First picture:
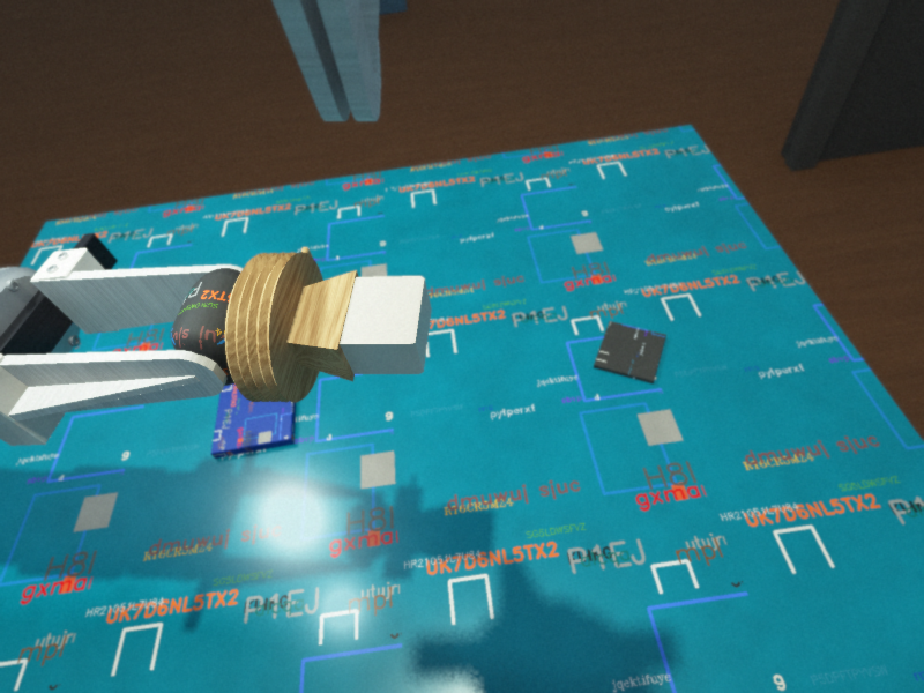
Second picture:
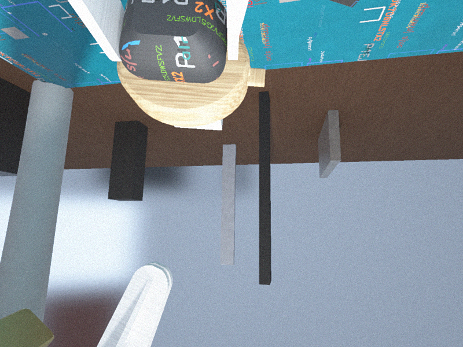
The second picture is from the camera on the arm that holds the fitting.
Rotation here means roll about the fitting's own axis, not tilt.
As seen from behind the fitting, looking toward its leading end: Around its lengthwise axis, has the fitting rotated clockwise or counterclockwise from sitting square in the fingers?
clockwise
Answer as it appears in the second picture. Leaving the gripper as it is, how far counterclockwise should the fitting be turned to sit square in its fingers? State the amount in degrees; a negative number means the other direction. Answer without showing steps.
5
